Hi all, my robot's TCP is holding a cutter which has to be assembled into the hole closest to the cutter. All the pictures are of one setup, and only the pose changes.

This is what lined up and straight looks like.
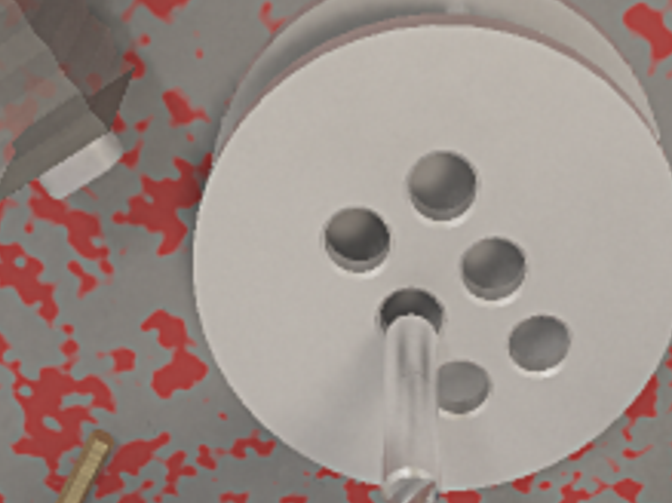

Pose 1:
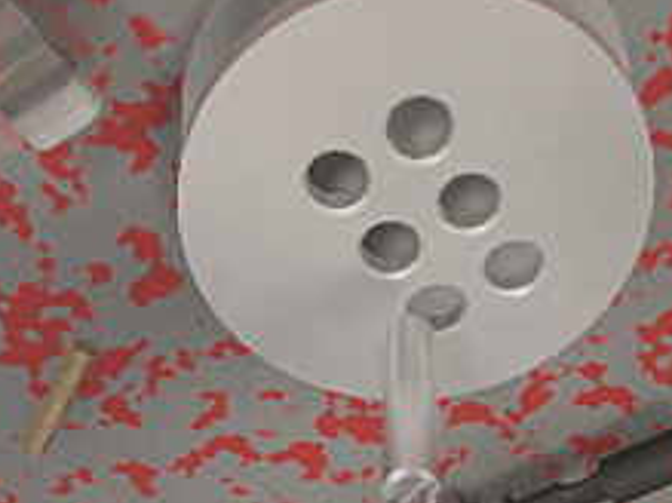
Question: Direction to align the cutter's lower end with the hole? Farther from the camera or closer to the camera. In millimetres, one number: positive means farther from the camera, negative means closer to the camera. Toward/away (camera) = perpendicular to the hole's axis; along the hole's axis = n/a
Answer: -0.3
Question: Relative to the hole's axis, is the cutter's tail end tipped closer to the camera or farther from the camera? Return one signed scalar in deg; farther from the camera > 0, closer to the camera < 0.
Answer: -11
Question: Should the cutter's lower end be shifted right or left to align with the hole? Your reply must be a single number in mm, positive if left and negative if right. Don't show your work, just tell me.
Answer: 2.2

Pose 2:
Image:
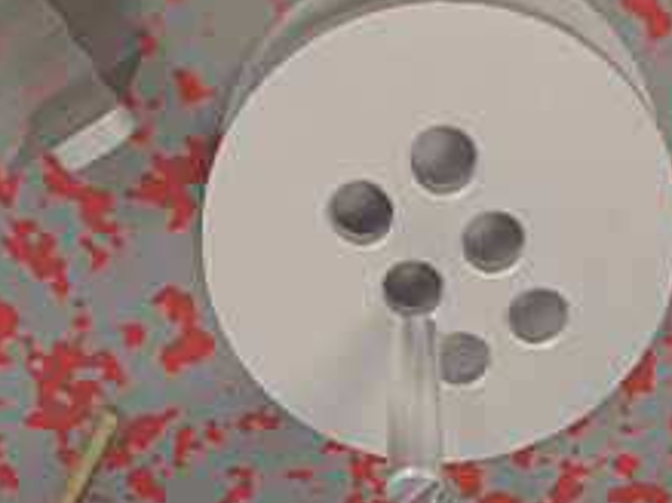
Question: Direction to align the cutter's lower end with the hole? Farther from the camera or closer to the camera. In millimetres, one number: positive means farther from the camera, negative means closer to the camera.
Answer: 0.0
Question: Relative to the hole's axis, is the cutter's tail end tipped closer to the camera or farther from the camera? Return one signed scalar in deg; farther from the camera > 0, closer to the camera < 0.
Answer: 0
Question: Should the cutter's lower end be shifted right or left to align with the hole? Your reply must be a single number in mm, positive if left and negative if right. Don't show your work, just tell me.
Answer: 0.7
